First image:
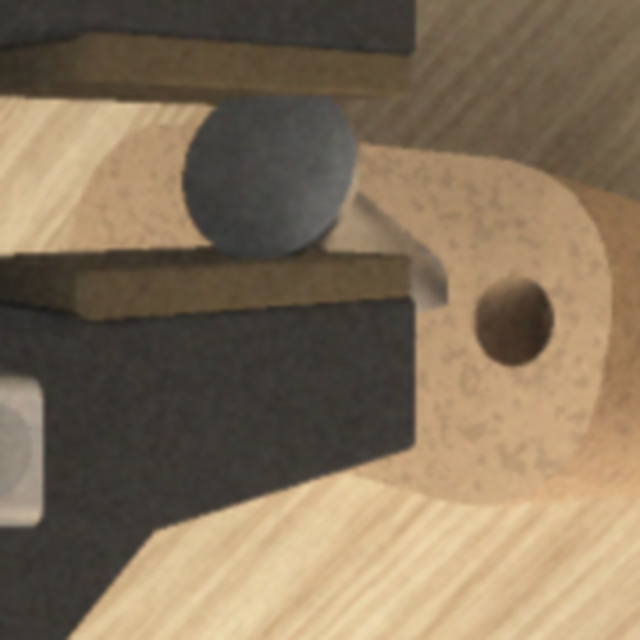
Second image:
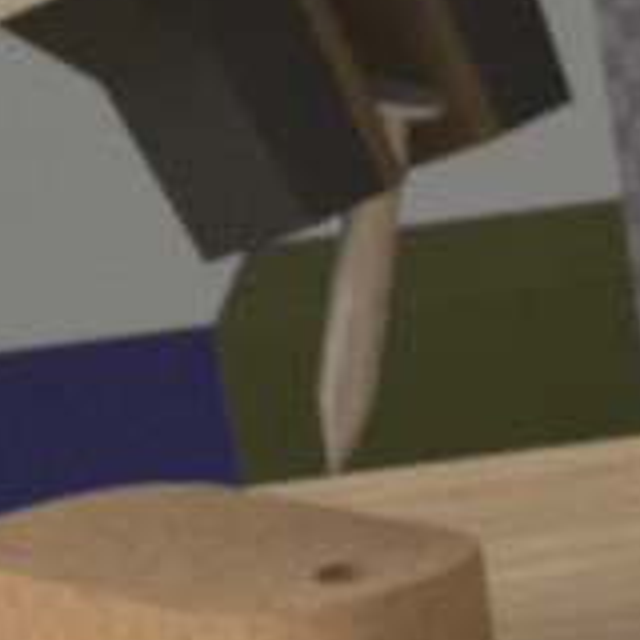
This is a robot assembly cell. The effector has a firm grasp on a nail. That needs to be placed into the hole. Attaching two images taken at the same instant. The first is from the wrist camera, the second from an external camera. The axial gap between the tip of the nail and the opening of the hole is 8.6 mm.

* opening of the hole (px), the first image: [513, 320]
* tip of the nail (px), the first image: [444, 302]
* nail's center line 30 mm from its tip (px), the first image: [304, 196]
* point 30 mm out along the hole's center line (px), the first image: [293, 290]
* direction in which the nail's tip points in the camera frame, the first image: [0.34, 0.30, 0.89]
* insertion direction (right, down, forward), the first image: [0.58, 0.15, 0.80]
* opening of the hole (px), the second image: [356, 570]
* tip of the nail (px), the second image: [335, 475]
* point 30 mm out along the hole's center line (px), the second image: [300, 245]
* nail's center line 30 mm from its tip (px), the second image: [378, 153]
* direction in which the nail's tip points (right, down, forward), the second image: [-0.19, 0.91, 0.36]
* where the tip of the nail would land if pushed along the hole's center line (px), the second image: [351, 566]
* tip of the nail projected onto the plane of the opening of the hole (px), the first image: [498, 310]
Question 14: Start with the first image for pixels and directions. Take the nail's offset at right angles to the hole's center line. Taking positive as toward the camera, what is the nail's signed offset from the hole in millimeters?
-2 mm
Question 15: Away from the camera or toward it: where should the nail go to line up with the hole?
Toward it
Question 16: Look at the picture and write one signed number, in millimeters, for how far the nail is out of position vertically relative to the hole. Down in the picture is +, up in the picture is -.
-1 mm
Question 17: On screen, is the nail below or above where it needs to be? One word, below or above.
above
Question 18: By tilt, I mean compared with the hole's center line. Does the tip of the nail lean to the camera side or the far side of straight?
It leans to the far side, by 14°.
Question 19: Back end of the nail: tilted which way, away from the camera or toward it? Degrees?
Toward the camera, 14°
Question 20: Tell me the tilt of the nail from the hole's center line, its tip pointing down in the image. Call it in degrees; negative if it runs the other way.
10
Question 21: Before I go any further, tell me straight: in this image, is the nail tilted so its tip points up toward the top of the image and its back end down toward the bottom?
No
